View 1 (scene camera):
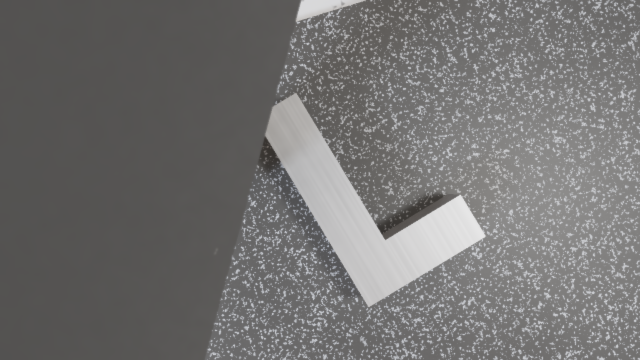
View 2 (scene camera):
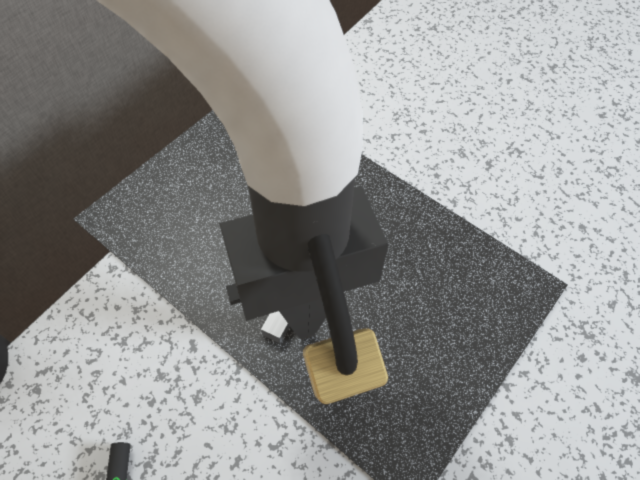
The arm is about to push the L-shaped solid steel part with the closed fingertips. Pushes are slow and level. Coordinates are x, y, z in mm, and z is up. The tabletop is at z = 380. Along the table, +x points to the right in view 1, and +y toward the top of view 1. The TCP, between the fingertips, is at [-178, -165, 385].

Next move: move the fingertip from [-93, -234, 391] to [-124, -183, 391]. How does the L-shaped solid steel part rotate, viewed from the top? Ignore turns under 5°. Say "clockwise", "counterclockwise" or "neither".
neither
